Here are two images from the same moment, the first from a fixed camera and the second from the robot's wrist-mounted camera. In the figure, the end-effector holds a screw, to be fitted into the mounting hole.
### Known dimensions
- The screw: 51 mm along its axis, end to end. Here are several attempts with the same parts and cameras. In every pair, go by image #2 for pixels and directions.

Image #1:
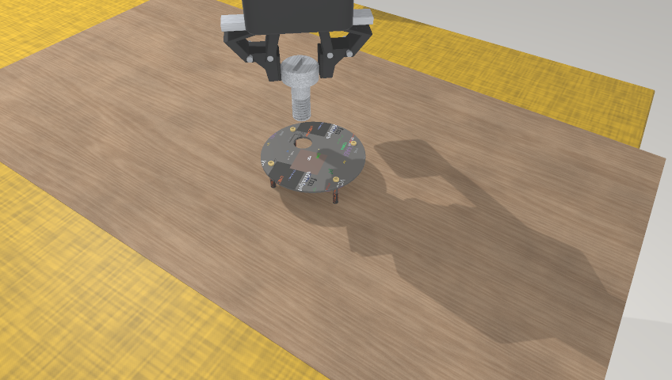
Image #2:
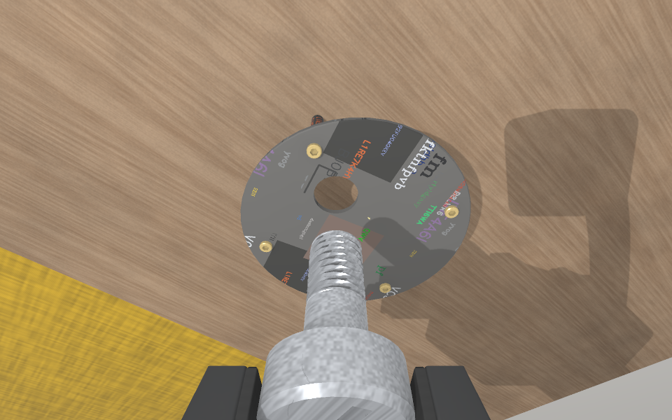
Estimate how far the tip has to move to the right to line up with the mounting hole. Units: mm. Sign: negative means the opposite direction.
0.0
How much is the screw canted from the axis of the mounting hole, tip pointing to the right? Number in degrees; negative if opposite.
0
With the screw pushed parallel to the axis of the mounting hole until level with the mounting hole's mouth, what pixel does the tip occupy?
(335, 195)
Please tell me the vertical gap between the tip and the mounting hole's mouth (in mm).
29.4

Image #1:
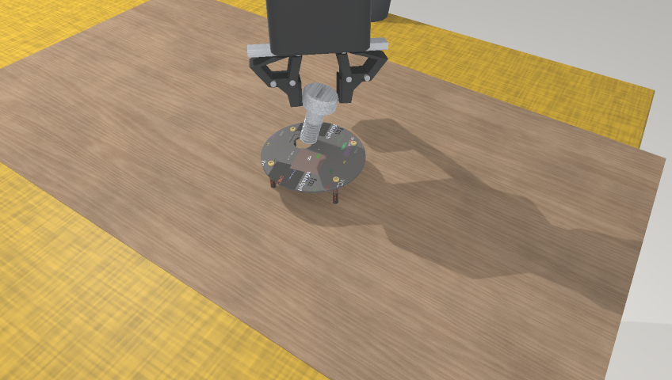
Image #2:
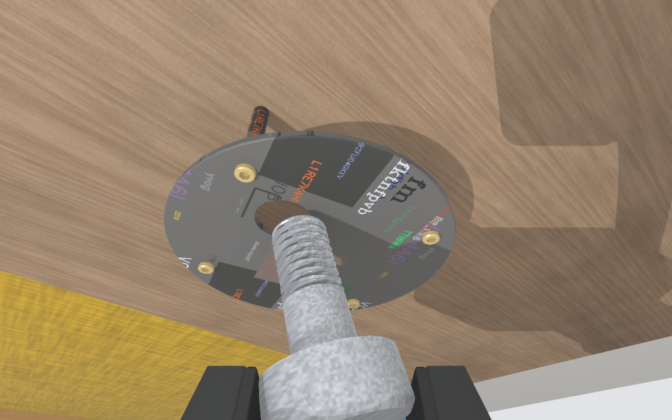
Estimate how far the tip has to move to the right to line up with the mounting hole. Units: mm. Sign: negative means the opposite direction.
-4.8
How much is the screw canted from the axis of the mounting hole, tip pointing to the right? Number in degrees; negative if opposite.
-14
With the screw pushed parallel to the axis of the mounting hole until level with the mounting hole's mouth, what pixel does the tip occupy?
(299, 221)
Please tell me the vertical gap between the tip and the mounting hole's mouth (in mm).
4.0

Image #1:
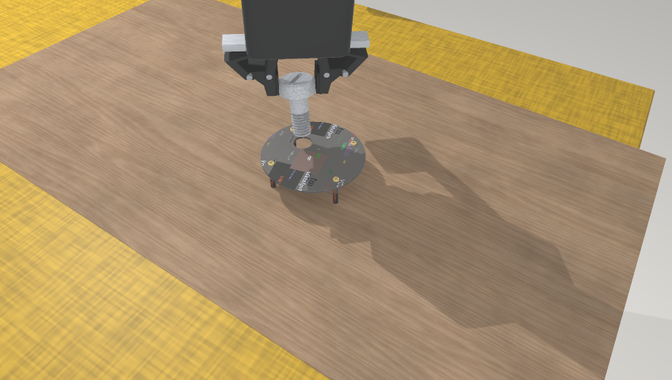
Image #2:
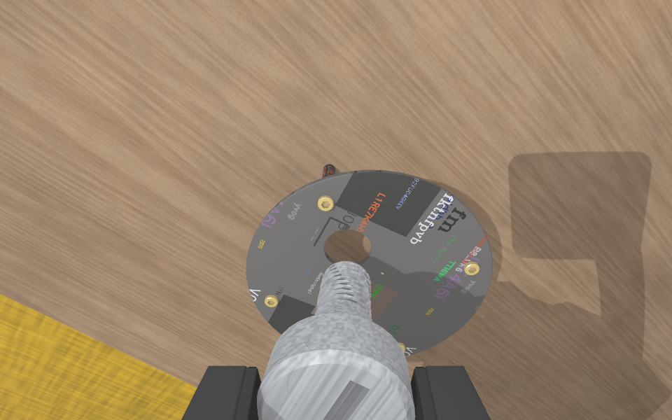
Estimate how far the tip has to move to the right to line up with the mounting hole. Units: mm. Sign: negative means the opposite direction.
0.5
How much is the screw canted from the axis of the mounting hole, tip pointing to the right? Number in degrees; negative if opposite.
3
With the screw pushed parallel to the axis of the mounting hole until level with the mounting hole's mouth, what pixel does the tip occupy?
(346, 256)
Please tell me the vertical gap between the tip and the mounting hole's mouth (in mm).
13.4
